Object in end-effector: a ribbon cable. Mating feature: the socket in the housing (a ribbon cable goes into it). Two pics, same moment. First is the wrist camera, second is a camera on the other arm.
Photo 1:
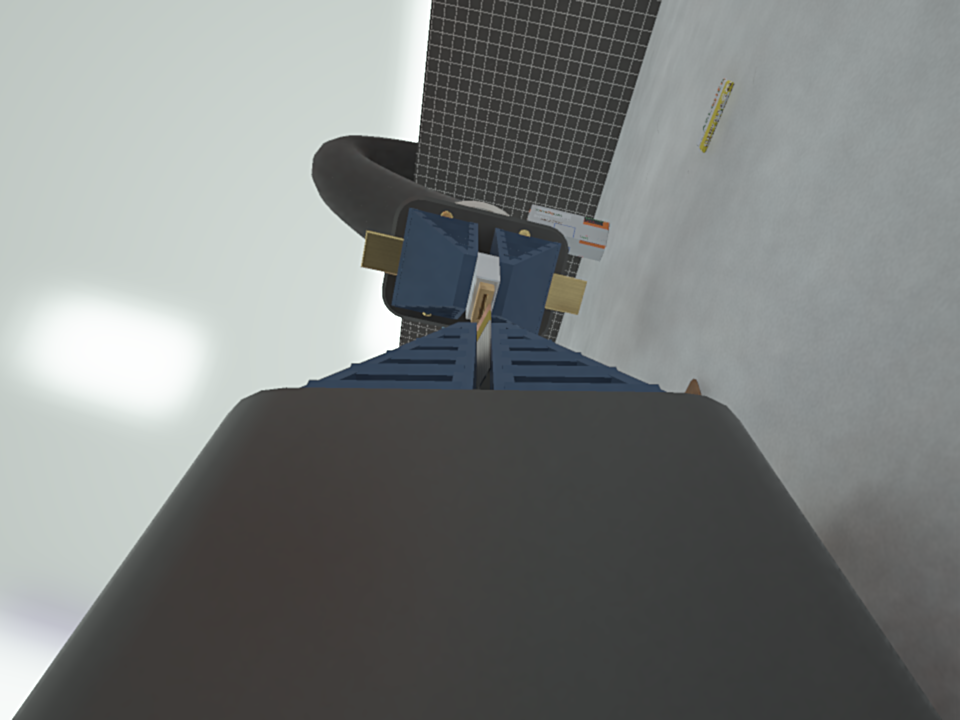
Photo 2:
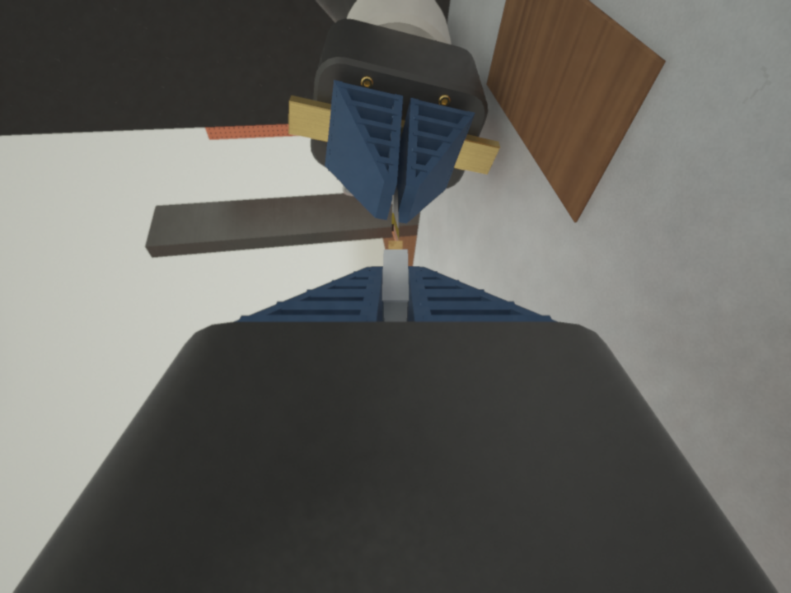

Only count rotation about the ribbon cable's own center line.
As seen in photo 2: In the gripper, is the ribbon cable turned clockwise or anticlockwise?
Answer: Anticlockwise
